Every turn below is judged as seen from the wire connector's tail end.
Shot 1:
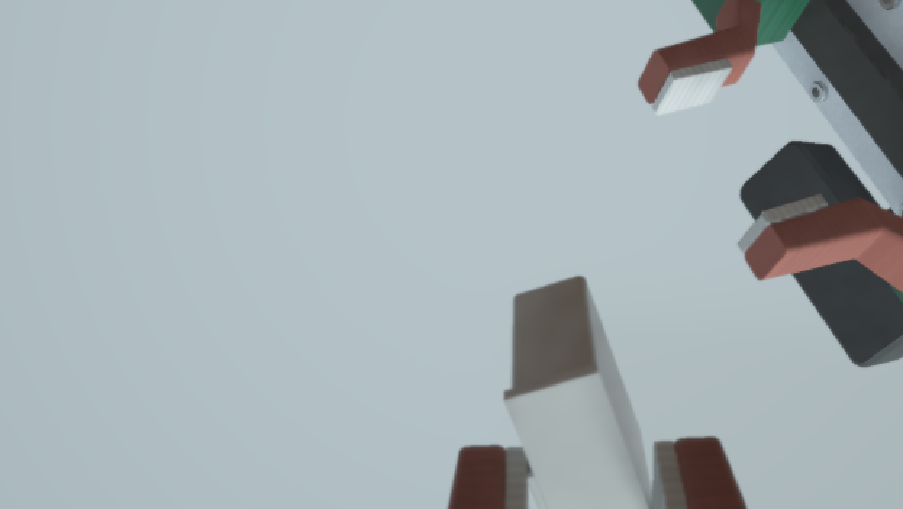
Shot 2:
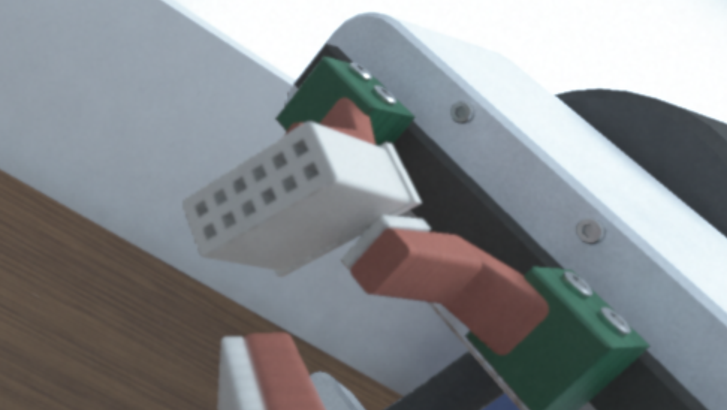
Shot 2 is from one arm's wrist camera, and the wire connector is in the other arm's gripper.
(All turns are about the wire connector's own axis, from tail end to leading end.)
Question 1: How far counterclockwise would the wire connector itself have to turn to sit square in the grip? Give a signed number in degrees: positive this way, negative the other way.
-17
